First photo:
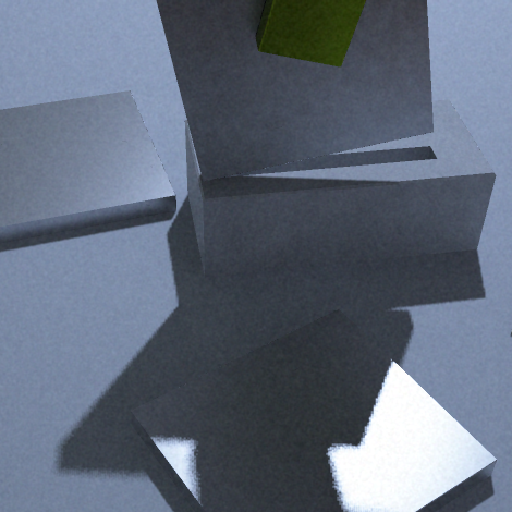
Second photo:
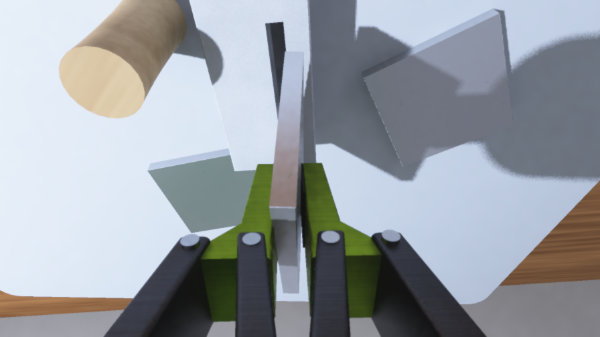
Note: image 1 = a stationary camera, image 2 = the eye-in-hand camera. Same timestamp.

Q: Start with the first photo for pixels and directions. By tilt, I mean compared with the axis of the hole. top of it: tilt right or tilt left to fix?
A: right
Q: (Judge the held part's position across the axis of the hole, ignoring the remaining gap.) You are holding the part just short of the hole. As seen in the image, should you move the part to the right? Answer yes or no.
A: Yes
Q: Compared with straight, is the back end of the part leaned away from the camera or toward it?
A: Away from the camera
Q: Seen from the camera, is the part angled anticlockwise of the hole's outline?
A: No
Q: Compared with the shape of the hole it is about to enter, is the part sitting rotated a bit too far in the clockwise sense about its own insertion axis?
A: Yes
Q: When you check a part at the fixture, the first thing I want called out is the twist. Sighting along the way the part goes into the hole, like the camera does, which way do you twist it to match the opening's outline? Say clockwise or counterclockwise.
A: counterclockwise
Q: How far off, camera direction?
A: 6.4 mm too close to the camera.
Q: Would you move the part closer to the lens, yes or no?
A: No
